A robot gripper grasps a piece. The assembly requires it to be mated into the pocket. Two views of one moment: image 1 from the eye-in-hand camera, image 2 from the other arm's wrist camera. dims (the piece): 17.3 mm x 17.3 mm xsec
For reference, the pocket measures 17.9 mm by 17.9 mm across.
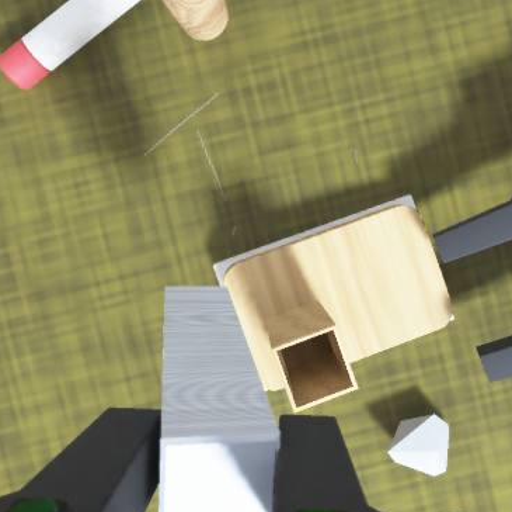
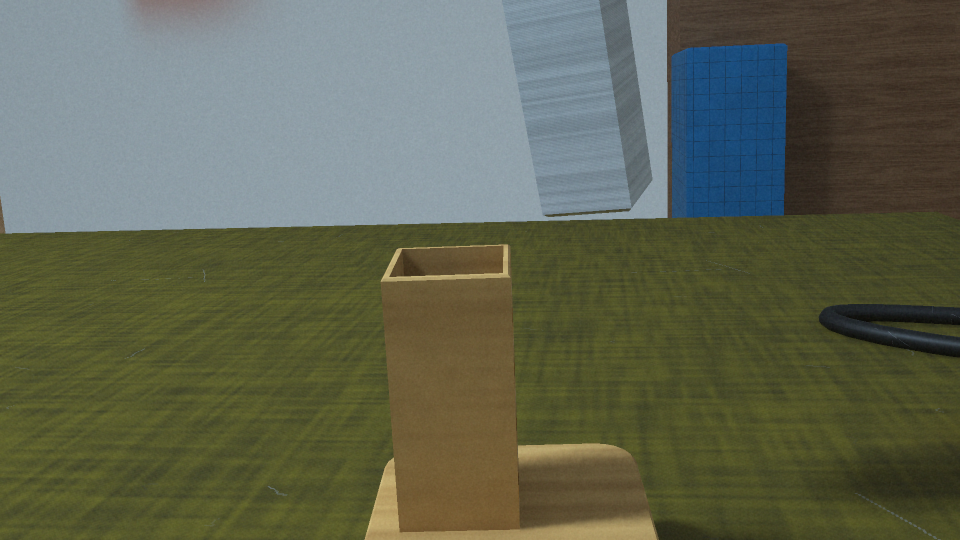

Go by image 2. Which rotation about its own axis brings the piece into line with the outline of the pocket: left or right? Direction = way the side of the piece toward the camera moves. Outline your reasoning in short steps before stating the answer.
Across its tip, its midline runs from (561, 203) to (639, 197)
Matched to the pocket, that would run from (559, 208) to (639, 193)
So it's rolled about 22° left
So: Right
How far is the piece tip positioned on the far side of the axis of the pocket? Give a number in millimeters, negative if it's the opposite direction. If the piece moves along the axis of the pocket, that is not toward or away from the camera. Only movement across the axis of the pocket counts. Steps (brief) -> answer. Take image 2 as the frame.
Image 2: tip at (599, 200), pocket at (449, 260)
Image 1: tip at (195, 315), pocket at (315, 368)
Let g be the gap along the axis, d the offset away from image 2's camera, and s the offset to the right in image 2
s ≈ 27.2 mm
In image 2 it looks 10.0 mm out along the axis: 0.97 g + 0.25 d - 0.02 s = 10.0
In image 1 it looks -25.9 mm across the axis (right is positive): -1.0 d + 0.06 s = -25.9
Solving: g = 3.8 mm, d = 27.5 mm
So: +27.5
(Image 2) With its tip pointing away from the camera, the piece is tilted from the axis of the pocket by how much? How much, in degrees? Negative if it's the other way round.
+5
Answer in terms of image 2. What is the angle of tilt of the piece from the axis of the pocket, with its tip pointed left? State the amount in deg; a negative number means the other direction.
-9
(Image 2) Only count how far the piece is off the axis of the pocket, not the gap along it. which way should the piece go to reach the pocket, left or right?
left
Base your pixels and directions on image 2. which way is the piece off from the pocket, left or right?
right
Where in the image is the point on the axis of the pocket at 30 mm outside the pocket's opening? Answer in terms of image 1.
(328, 402)
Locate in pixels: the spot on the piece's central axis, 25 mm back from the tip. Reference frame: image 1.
(199, 346)
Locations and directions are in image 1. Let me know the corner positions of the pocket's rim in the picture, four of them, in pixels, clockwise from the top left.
(276, 350), (333, 329), (353, 386), (296, 408)
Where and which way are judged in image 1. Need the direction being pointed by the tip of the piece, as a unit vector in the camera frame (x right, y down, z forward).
[-0.19, -0.12, 0.97]
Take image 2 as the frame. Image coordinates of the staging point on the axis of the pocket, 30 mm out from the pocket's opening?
(439, 77)
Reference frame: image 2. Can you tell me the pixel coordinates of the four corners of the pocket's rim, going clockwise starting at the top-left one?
(402, 249), (503, 245), (502, 273), (389, 276)
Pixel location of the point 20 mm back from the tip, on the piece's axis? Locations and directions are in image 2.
(582, 99)
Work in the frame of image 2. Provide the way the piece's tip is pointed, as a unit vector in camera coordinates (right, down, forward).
[0.20, 0.93, 0.32]
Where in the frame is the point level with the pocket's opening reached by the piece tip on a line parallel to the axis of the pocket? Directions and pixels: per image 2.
(599, 219)
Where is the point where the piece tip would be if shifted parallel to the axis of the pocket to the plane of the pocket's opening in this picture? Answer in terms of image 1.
(196, 312)
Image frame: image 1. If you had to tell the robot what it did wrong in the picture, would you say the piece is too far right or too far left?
I'd say it's too far left.
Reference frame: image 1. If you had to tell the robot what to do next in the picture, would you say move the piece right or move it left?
I'd say move it right.
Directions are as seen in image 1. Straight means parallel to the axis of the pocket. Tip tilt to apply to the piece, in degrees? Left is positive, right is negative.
-7°
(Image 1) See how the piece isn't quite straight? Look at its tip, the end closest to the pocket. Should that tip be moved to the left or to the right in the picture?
Right
